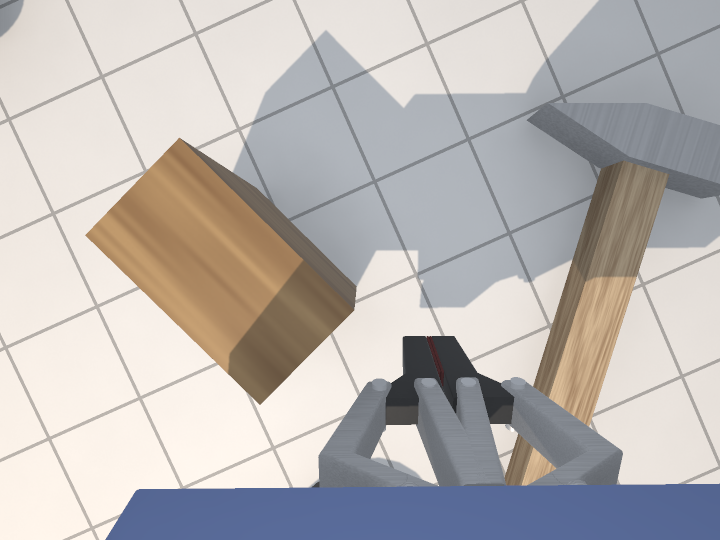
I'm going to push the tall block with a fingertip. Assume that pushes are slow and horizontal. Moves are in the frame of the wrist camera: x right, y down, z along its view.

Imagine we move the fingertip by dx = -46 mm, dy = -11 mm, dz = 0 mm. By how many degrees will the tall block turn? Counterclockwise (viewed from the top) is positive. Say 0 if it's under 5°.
-26
